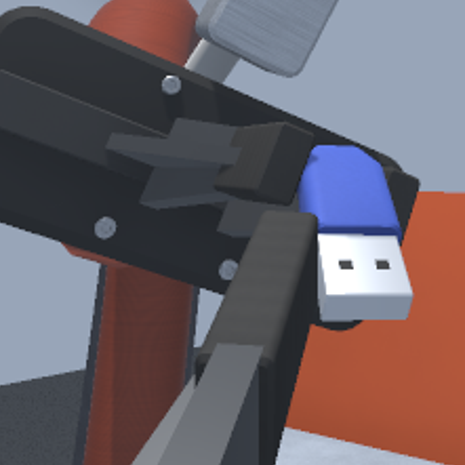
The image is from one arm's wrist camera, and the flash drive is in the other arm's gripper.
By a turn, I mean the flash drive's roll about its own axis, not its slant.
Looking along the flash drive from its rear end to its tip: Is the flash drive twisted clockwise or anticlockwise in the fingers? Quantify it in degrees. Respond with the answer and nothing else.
21° clockwise
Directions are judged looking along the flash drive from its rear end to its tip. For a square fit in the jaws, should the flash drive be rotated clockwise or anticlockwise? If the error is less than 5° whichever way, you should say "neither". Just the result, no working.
anticlockwise
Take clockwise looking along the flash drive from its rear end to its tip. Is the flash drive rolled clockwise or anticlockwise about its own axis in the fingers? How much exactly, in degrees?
21° clockwise
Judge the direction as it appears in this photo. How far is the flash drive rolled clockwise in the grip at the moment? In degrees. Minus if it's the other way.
-21
